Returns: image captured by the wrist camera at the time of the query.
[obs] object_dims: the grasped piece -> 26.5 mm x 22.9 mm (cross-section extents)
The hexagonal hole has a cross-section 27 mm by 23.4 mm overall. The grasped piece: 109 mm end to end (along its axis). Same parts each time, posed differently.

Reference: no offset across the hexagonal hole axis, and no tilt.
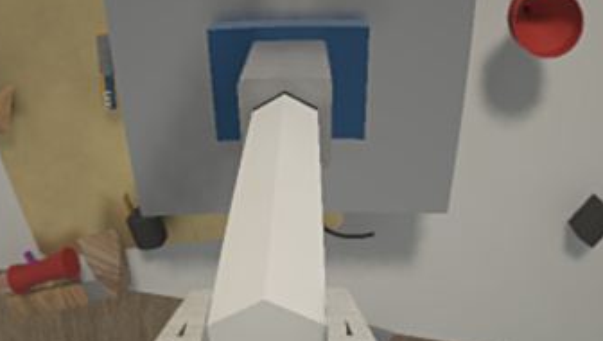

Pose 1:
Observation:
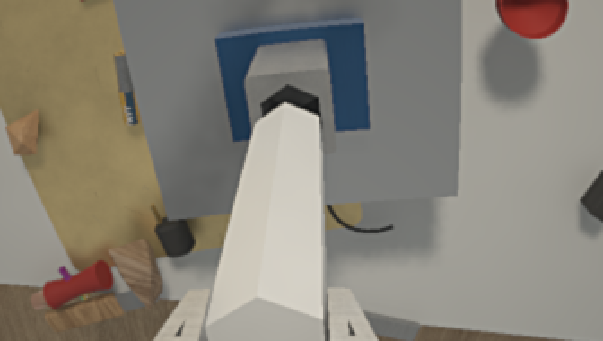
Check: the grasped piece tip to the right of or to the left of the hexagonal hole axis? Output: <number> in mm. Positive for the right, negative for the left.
0

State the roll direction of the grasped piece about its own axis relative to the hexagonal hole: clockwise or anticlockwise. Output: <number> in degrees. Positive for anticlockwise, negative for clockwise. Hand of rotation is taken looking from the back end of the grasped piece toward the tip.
0.0

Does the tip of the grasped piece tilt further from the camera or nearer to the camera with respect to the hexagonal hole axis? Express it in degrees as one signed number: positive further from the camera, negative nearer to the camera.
-0.1

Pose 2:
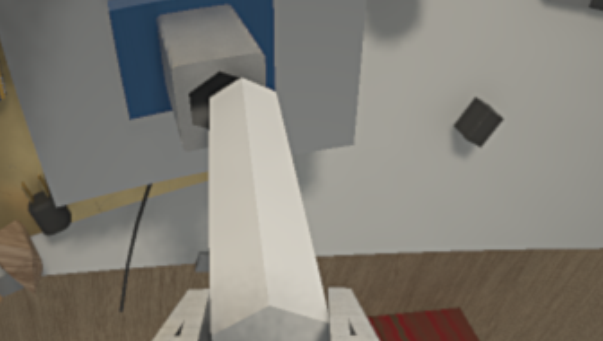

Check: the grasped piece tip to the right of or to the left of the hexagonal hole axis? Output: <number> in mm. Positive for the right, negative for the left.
6

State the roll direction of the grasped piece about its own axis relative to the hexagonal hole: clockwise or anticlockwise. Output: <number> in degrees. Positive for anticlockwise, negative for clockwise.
0.0

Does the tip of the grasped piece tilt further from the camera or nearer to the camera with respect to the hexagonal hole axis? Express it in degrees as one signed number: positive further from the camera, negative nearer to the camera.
7.9

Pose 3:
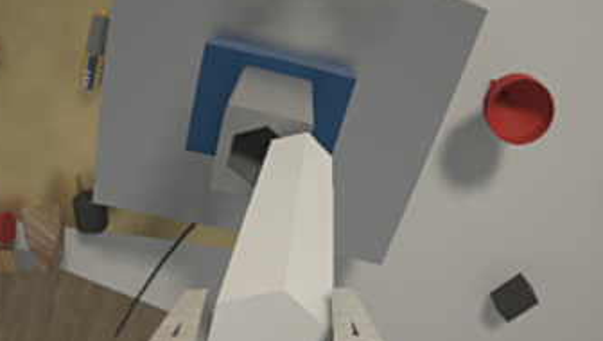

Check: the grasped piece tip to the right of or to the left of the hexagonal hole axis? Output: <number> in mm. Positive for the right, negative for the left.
14

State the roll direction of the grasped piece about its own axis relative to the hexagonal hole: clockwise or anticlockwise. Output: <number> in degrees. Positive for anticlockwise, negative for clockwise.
-1.0

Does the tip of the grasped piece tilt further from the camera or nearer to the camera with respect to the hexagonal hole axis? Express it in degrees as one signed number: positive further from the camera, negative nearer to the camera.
6.3

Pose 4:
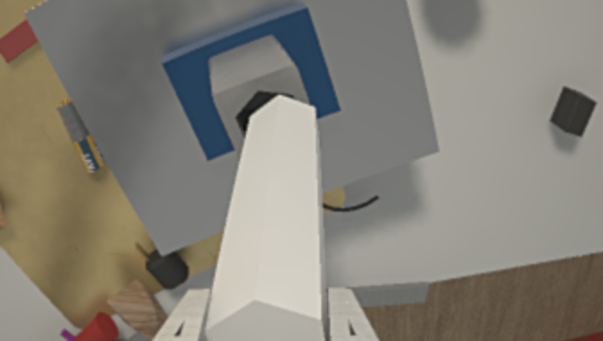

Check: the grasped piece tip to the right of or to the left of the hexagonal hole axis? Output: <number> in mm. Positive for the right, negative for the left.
4

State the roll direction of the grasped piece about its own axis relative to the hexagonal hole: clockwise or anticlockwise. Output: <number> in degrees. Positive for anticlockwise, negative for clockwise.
-9.5

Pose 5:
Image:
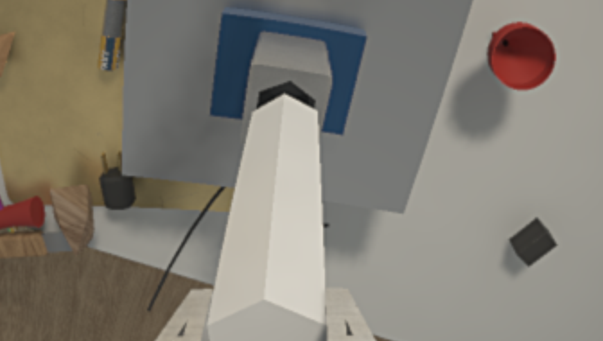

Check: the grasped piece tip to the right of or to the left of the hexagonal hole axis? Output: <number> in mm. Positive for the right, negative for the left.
1

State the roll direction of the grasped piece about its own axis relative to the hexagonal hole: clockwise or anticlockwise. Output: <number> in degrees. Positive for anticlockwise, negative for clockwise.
10.9

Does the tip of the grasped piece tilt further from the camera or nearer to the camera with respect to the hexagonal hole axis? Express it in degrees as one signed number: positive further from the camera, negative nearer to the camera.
0.5

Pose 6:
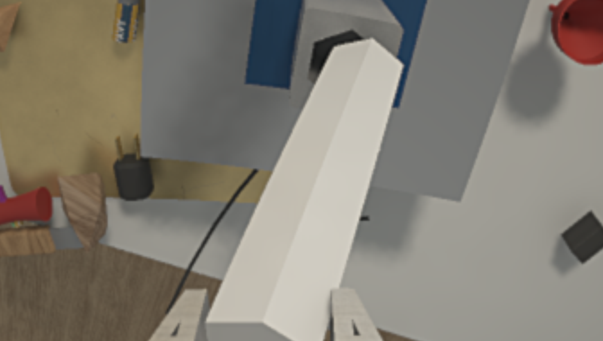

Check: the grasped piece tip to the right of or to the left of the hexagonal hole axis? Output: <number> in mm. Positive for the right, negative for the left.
6

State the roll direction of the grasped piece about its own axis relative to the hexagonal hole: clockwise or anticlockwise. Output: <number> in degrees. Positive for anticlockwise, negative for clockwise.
0.9

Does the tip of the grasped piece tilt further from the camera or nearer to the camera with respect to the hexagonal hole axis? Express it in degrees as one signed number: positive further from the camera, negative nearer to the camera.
-9.5

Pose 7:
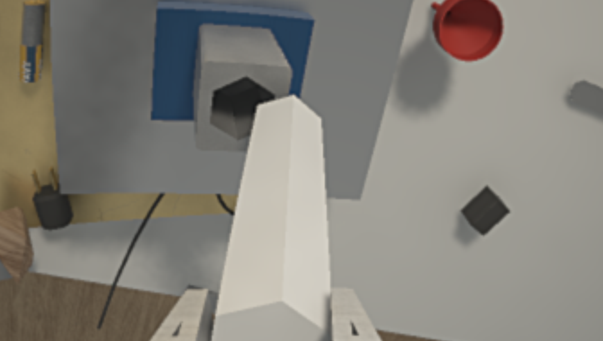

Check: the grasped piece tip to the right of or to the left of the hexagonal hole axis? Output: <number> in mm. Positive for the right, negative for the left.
13

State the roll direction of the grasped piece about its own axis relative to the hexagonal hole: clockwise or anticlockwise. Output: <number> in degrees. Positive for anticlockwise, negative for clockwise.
-3.8

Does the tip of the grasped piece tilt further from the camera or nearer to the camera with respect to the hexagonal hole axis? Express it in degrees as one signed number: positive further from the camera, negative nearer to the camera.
5.0
